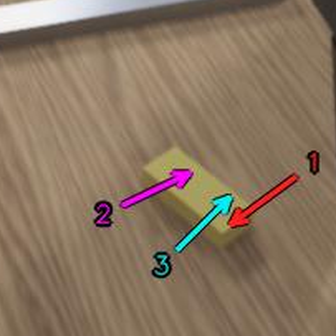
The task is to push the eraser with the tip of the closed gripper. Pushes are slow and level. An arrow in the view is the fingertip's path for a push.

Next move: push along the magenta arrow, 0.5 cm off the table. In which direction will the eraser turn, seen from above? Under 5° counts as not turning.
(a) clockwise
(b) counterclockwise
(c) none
a
